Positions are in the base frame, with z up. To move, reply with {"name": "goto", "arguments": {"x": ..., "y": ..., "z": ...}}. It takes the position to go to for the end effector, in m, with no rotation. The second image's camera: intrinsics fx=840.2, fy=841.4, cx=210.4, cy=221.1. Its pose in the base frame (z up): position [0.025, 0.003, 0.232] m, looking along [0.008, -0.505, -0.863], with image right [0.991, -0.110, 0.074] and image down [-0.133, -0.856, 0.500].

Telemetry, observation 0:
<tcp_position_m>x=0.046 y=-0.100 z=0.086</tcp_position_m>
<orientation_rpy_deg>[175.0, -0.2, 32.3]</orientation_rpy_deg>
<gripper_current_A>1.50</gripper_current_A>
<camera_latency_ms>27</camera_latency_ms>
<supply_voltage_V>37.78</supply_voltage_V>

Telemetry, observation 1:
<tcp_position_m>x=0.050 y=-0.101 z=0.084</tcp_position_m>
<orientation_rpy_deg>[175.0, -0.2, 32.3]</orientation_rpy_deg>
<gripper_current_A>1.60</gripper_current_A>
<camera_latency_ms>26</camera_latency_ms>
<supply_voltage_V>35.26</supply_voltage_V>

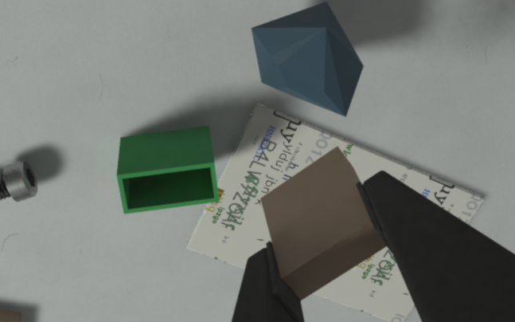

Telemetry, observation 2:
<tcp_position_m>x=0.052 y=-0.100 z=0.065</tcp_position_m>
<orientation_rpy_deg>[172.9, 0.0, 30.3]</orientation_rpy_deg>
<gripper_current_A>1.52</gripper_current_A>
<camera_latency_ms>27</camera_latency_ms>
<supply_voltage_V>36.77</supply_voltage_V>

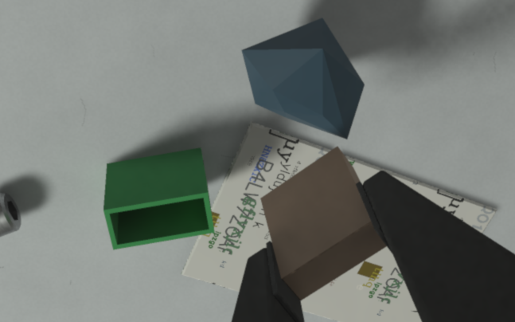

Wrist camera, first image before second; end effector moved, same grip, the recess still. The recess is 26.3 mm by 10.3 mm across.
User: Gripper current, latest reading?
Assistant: 1.52 A
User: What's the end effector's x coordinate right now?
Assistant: 0.052
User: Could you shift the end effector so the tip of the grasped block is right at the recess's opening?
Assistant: {"name": "goto", "arguments": {"x": 0.012, "y": -0.114, "z": 0.051}}
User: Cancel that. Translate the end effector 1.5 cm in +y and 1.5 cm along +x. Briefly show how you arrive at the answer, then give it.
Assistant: Now at x=0.052 y=-0.100 z=0.065
Move by x=0.015 y=0.015 z=0.000
x: 0.052 + 0.015 = 0.067
y: -0.100 + 0.015 = -0.085
z: 0.065 + 0.000 = 0.065
=> {"name": "goto", "arguments": {"x": 0.067, "y": -0.085, "z": 0.065}}
